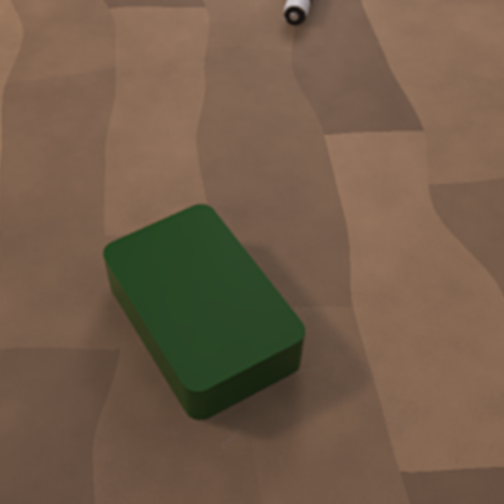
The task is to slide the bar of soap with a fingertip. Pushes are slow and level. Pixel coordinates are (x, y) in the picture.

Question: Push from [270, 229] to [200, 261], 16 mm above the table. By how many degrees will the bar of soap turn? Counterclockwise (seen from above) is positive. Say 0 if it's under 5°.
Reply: 10
